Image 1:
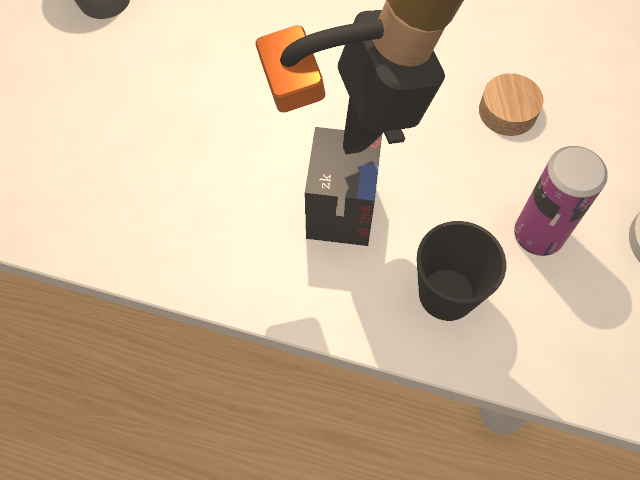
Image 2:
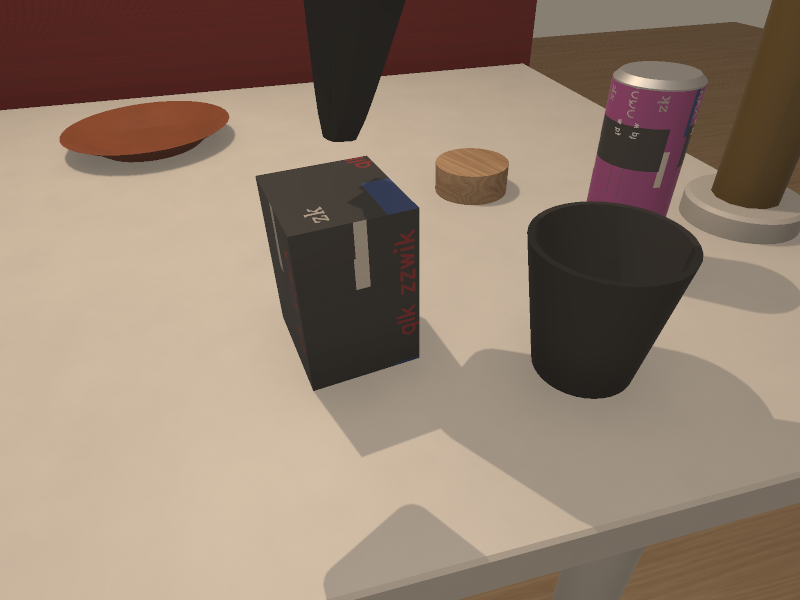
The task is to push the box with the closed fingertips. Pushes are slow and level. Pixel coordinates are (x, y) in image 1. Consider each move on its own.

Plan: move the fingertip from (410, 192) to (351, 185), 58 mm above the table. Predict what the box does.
It slides along with almost no turn.

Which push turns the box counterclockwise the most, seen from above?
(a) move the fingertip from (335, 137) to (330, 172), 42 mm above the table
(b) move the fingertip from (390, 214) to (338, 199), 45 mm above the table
(a)
